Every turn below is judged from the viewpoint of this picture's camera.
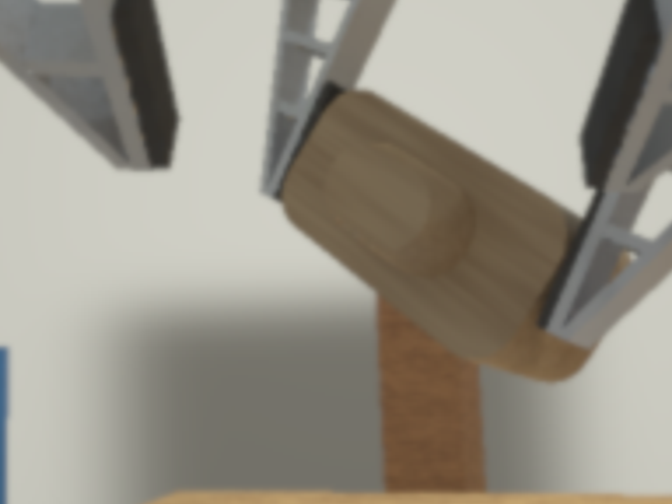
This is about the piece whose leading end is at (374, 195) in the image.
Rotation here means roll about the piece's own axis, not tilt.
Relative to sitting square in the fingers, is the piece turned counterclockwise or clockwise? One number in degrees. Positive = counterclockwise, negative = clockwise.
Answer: -9
